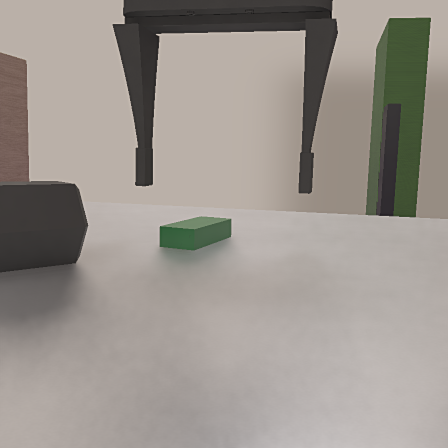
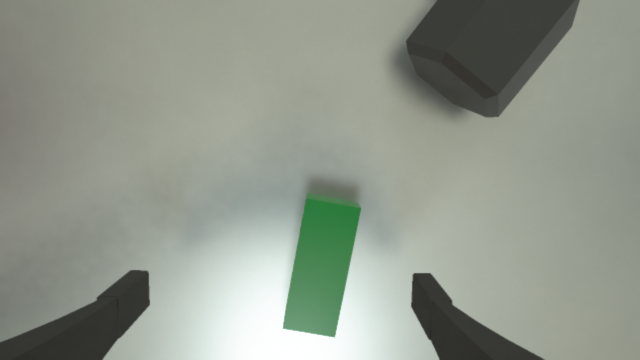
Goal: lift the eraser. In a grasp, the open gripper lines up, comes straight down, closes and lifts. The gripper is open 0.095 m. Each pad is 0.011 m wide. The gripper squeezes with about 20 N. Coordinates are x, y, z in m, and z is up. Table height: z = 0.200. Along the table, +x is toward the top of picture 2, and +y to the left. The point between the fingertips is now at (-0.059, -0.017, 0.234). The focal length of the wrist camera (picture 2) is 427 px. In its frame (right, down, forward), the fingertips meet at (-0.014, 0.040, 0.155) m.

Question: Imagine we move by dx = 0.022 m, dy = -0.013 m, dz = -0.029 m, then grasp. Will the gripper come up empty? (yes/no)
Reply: no

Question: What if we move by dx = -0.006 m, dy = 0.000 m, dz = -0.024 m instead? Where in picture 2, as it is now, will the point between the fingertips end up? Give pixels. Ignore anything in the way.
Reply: (285, 280)

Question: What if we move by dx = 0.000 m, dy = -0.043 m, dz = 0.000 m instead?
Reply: (399, 288)

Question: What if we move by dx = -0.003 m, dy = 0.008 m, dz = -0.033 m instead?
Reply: (268, 268)

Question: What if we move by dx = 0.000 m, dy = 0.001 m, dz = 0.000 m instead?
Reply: (277, 288)

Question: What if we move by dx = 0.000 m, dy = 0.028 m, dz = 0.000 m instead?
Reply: (203, 289)

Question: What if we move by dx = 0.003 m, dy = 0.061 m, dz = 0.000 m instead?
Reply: (111, 283)
